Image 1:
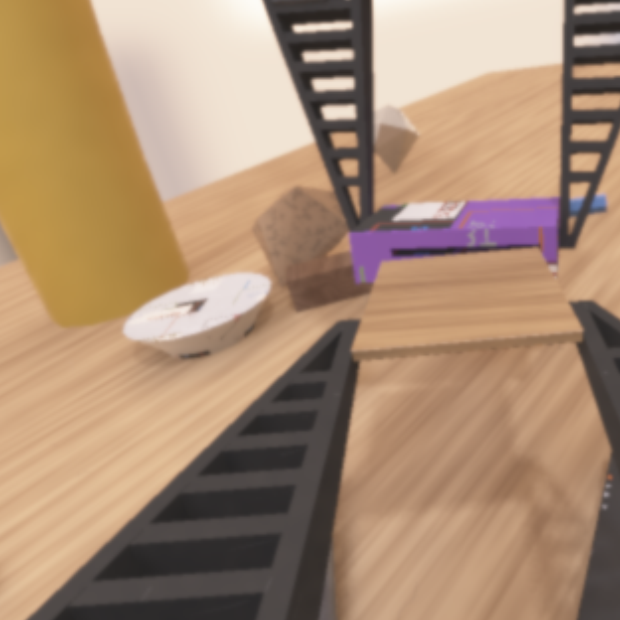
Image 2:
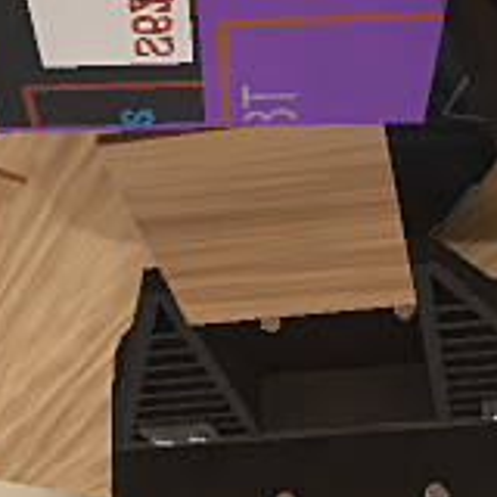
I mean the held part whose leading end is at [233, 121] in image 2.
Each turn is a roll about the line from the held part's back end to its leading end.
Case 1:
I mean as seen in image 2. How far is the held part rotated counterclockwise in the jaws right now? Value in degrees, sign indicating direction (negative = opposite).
0
